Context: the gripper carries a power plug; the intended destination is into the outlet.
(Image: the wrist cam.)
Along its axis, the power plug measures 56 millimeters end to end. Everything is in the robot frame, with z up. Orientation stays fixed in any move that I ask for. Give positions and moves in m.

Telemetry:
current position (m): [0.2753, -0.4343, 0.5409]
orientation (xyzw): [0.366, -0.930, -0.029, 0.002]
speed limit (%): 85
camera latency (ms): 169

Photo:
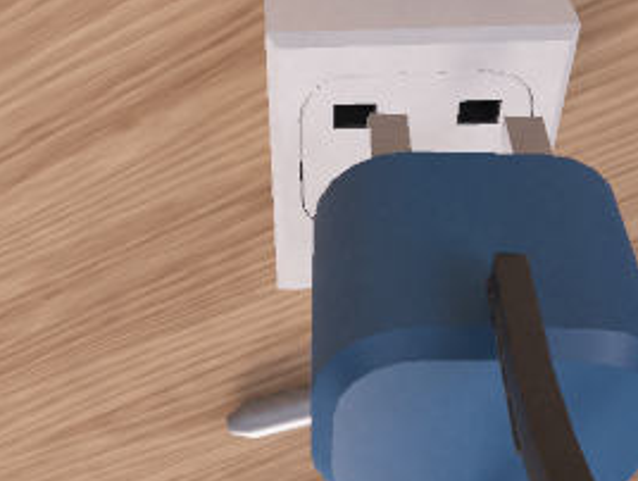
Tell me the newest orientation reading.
[0.366, -0.930, -0.029, 0.002]
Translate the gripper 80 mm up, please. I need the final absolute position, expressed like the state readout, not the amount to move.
[0.2753, -0.4343, 0.6209]
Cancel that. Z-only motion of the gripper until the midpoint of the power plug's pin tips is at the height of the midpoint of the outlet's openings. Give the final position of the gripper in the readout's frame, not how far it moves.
[0.2753, -0.4343, 0.5299]
